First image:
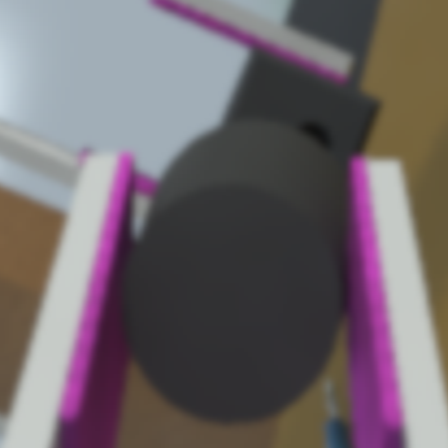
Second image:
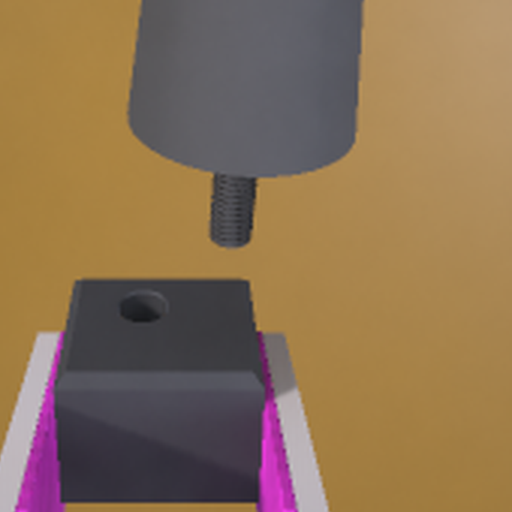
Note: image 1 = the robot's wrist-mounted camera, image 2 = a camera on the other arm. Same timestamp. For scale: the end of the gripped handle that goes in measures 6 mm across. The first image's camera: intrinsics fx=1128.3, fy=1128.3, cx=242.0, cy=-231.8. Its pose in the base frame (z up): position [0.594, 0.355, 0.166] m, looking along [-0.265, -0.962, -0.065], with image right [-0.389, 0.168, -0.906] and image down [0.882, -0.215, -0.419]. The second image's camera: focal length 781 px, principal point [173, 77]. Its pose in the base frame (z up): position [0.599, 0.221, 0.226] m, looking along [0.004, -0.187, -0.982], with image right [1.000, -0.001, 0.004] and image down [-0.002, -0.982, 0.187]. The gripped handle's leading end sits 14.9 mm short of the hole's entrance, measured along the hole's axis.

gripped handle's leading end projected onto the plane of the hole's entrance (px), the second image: [227, 325]
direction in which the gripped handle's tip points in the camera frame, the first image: [0.06, 0.26, 0.96]
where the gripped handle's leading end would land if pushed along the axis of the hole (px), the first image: [257, 208]
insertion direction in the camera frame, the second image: [0.00, 0.93, 0.36]
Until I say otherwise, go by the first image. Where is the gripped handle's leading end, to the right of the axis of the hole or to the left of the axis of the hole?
left
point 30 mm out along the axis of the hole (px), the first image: [325, 153]
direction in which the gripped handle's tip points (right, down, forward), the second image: [-0.05, 0.92, 0.40]
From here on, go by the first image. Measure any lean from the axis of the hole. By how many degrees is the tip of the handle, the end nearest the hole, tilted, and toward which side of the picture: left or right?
3° to the right
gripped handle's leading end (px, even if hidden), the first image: [259, 216]
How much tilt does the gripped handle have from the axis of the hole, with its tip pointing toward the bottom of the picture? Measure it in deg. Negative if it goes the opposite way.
-2
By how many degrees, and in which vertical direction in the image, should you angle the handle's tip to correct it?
2° down
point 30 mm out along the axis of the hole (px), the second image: [139, 122]
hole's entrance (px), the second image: [142, 306]
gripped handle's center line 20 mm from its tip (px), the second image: [242, 104]
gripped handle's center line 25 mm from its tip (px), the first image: [251, 240]
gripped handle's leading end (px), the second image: [229, 236]
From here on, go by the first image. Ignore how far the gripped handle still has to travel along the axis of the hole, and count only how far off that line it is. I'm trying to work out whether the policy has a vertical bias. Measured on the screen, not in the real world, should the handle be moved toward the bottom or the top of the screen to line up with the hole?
Top
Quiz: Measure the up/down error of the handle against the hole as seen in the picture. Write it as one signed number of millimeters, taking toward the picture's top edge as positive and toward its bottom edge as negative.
-9.5 mm
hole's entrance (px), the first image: [312, 145]
